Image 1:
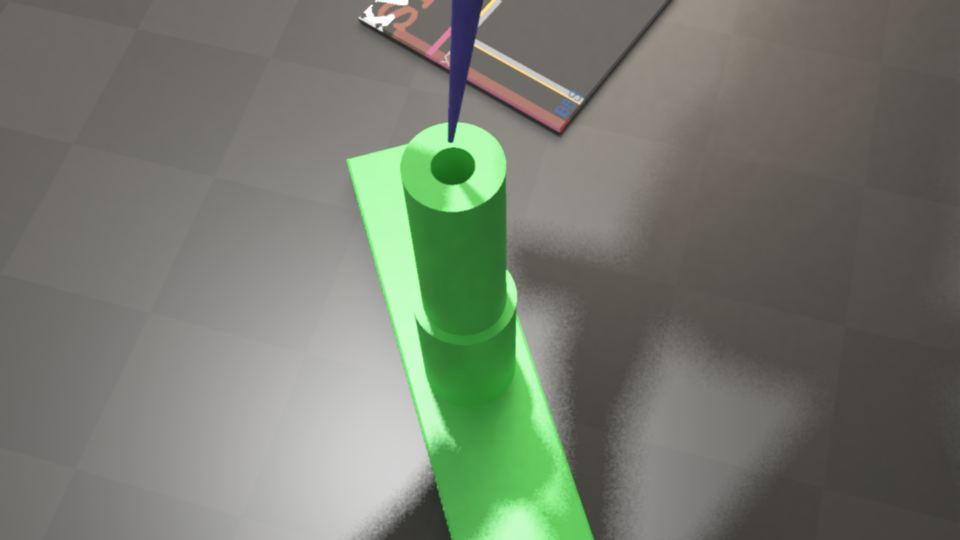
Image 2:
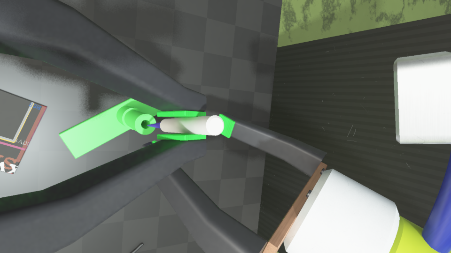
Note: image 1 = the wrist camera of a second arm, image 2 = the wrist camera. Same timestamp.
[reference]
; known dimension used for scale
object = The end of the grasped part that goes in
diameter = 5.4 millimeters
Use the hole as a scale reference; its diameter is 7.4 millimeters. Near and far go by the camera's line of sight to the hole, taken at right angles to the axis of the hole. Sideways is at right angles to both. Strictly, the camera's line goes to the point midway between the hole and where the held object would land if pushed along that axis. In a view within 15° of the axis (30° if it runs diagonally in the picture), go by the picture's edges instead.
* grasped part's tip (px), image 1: x=450, y=140
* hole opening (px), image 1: x=453, y=166
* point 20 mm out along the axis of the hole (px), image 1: x=446, y=90
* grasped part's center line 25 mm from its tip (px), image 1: x=462, y=38
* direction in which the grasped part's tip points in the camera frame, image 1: [-0.09, 0.44, 0.89]
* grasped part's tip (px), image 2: x=148, y=125
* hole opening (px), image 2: x=145, y=124
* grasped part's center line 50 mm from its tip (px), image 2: x=167, y=125
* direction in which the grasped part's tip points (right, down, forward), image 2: [-0.50, 0.00, 0.87]
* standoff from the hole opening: 7.4 mm
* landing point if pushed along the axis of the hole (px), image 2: x=145, y=124
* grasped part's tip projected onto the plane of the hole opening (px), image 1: x=452, y=166
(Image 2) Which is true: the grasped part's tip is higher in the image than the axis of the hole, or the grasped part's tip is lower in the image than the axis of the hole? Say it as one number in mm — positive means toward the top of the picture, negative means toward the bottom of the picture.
0.1
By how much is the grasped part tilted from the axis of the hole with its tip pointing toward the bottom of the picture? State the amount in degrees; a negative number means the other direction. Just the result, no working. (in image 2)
6
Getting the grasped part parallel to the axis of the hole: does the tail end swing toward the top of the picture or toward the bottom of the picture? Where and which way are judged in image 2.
down
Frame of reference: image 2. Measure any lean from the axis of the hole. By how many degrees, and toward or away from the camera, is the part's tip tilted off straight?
3 degrees, away from the camera.
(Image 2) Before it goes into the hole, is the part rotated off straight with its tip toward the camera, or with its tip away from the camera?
It's rotated with its tip away from the camera.
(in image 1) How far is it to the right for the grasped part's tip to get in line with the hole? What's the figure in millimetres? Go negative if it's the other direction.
0.0
